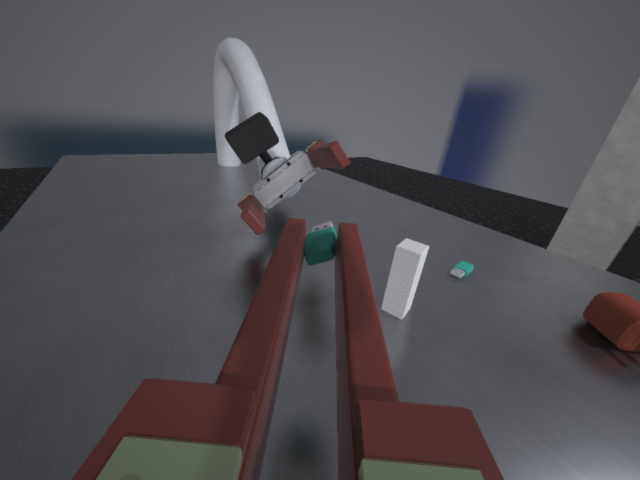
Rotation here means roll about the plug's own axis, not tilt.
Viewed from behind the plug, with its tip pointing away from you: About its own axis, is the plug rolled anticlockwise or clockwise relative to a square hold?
Anticlockwise
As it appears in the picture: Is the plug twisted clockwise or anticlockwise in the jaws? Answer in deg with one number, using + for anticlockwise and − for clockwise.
+24
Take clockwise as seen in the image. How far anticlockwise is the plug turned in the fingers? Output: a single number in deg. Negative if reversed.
+24
